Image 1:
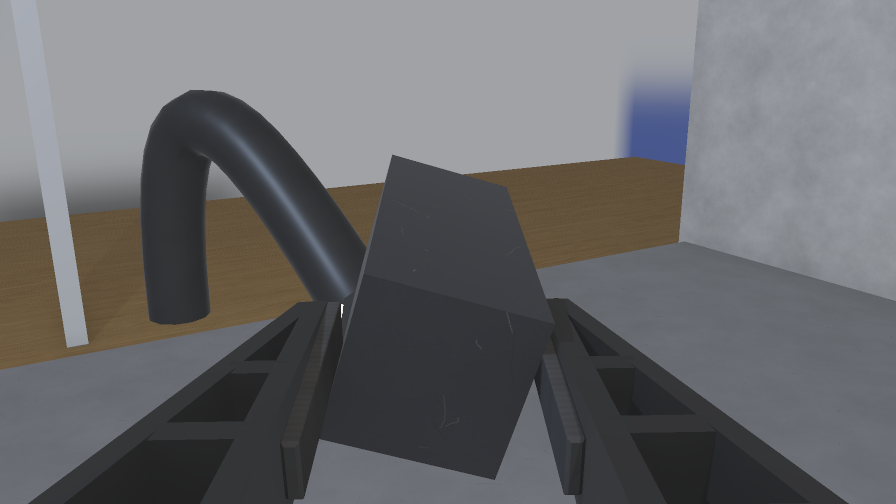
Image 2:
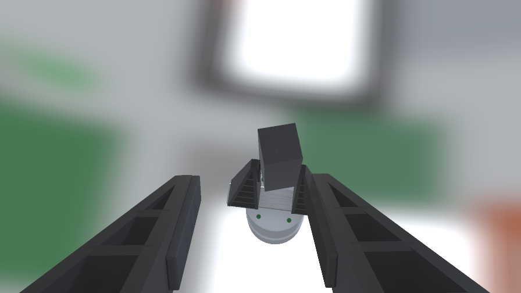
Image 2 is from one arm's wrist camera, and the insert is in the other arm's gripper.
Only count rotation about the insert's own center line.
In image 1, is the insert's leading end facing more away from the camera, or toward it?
away
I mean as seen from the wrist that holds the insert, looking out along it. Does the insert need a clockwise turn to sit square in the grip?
no
